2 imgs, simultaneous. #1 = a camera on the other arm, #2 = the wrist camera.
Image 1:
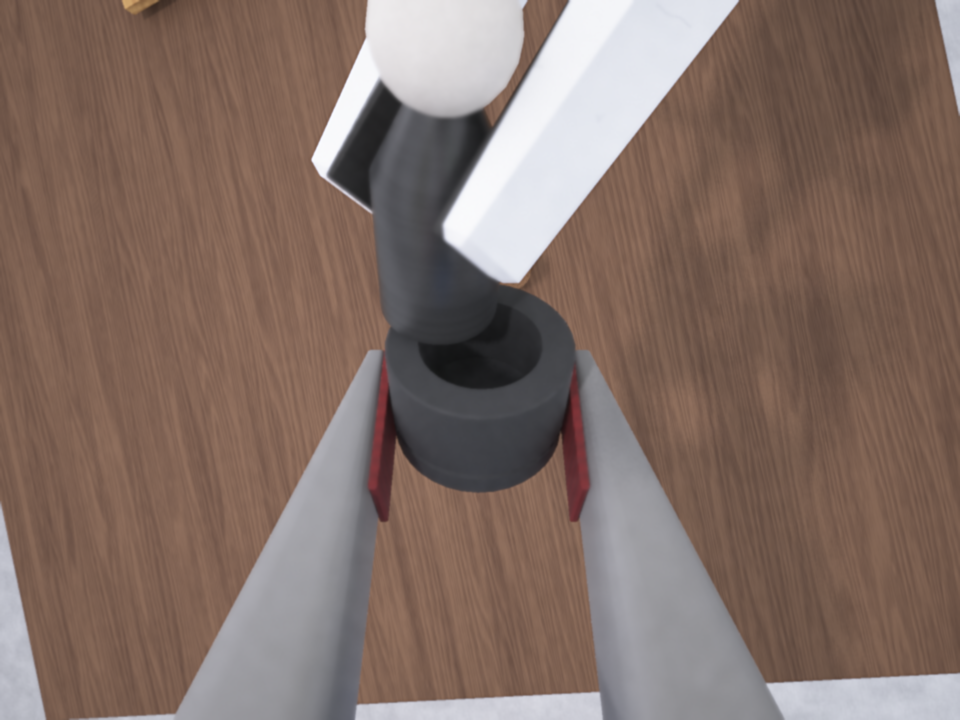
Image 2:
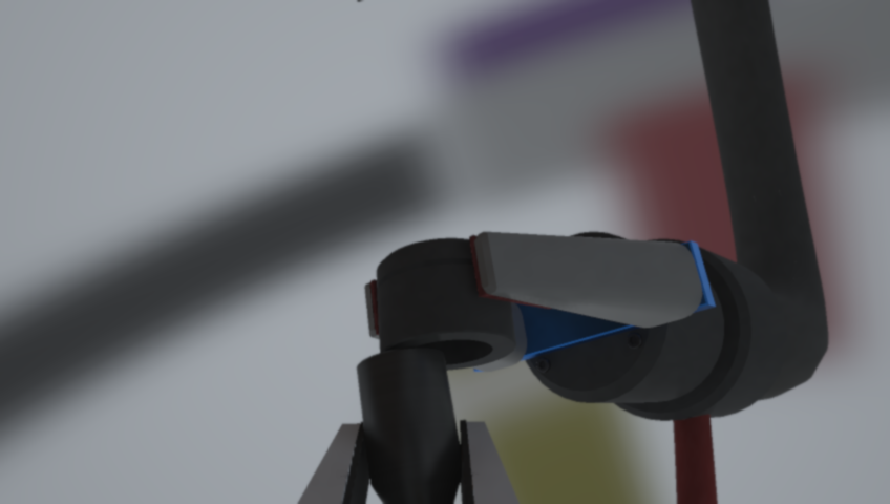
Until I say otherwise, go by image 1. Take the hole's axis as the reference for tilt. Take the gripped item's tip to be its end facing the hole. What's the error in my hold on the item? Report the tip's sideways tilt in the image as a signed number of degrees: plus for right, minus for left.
-2.8°
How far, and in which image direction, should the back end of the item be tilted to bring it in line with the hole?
2.8° to the left
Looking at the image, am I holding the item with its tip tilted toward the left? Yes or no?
Yes
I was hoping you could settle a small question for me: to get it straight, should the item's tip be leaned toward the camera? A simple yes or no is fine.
Yes
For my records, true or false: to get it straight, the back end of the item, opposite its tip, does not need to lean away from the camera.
False
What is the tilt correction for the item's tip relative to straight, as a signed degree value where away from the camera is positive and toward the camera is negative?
-4.2°
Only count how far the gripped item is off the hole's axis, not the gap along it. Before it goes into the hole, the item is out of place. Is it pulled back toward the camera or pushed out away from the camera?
Pushed out
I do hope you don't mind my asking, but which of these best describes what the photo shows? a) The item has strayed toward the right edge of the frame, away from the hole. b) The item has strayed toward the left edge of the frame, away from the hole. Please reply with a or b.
b
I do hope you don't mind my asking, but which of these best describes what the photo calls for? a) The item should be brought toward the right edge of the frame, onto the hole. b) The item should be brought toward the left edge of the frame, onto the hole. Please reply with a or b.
a
